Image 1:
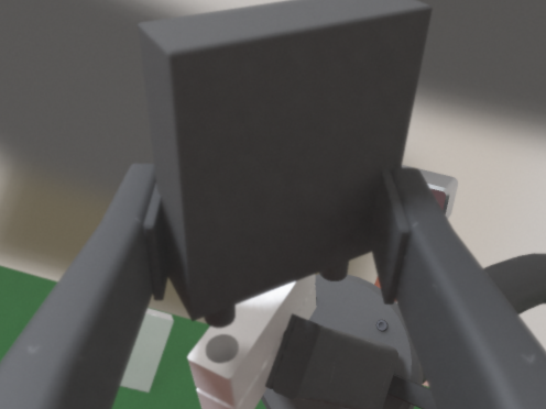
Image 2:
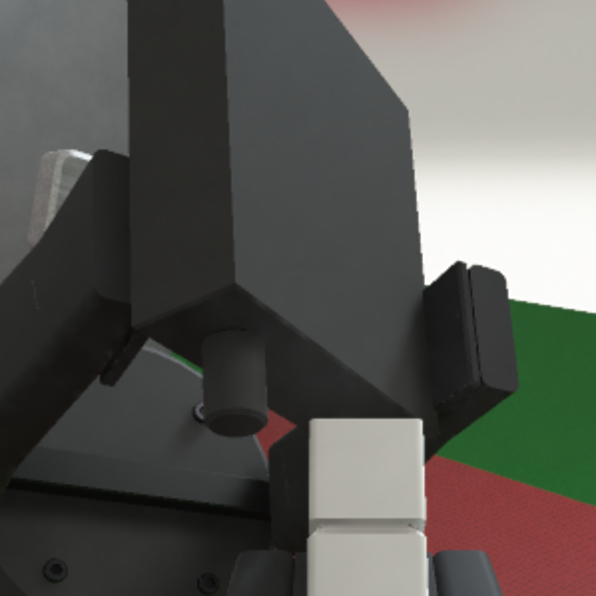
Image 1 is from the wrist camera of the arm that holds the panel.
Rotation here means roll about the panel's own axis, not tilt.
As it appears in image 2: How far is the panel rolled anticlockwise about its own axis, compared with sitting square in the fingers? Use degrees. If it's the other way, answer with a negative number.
-29

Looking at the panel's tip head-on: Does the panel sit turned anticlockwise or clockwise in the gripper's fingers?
Clockwise

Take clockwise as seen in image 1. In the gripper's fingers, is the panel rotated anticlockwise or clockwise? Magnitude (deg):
Anticlockwise, 29°

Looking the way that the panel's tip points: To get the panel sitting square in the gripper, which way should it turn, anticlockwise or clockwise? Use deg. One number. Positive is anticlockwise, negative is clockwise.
-29
